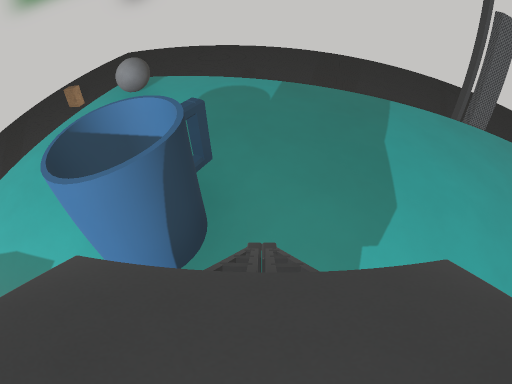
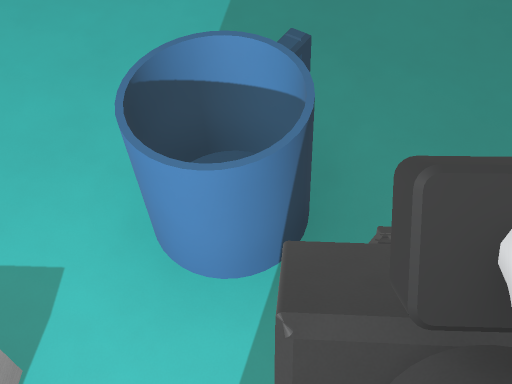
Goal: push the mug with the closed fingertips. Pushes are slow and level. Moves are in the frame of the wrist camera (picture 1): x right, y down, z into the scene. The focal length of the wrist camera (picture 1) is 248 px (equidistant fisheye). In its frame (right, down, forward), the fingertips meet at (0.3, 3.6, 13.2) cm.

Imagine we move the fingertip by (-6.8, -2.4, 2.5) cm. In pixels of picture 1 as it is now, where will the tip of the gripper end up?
(159, 210)

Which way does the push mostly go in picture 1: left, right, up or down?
left

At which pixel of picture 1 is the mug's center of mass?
(142, 189)

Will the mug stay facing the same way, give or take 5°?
Yes

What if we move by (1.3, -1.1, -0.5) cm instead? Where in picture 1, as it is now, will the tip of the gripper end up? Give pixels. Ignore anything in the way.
(286, 241)

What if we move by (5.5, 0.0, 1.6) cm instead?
(347, 248)

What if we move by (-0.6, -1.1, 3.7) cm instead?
(252, 228)
